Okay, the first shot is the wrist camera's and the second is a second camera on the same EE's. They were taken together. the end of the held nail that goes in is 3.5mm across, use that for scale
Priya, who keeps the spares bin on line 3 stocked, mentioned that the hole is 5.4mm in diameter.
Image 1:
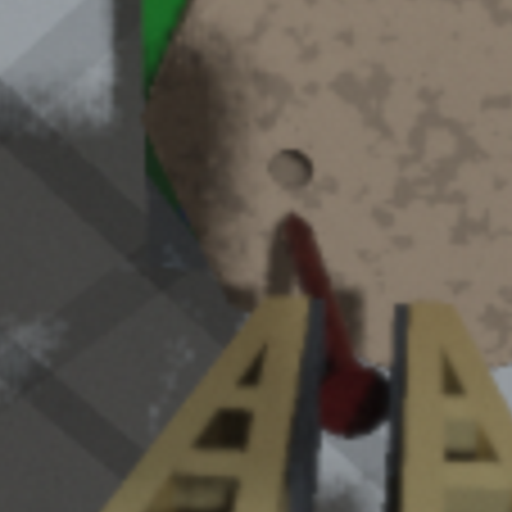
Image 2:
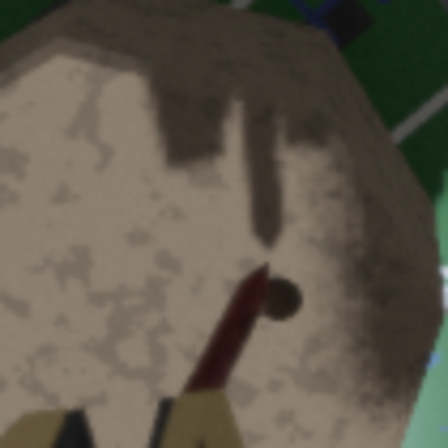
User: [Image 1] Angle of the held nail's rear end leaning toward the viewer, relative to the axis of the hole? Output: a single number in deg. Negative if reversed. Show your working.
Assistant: Tip at (291, 212)
30 mm back along its center line: (333, 340)
If it were straight, that would be at (265, 369)
The difference has a component of 33.9 px toward the viewer
At about 7.95 px/mm, that's 33.9 / 7.95 = 4.3 mm
Its rear end leans asin(4.3 / 30) = 8° that way, so its tip points away from the viewer
Answer: +8
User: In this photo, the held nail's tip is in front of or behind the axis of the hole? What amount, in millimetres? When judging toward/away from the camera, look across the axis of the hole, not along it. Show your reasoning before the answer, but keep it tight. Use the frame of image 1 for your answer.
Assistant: Image 1: tip at (291, 212), hole at (290, 169)
Image 2: tip at (266, 264), hole at (278, 299)
Let g be the gap along the axis, d the offset away from image 1's camera, and s the offset to the right in image 1
s ≈ 0.9 mm
In image 1 it looks 5.0 mm out along the axis: 0.5 g + 0.86 d = 5.0
In image 2 it looks -3.5 mm out along the axis: 0.44 g - 0.88 d + 0.15 s = -3.5
Solving: g = 1.6 mm, d = 4.9 mm
Answer: 4.9 mm behind
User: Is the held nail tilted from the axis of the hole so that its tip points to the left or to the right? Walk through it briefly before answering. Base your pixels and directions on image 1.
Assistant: Tip at (291, 212)
30 mm back along its center line: (333, 340)
If it were straight, that would be at (265, 369)
The difference has a component of 61.3 px to the right
At about 10.03 px/mm, that's 61.3 / 10.03 = 6.1 mm
Its rear end leans asin(6.1 / 30) = 12° that way, so its tip points to the left
Answer: left
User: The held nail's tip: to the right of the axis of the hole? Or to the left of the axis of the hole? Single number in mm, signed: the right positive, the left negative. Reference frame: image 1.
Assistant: +0.9
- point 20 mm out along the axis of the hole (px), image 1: (274, 264)
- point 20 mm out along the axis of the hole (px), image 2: (265, 390)
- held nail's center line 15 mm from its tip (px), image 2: (225, 345)
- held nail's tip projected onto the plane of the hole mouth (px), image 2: (267, 258)
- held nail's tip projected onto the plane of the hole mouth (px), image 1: (292, 205)
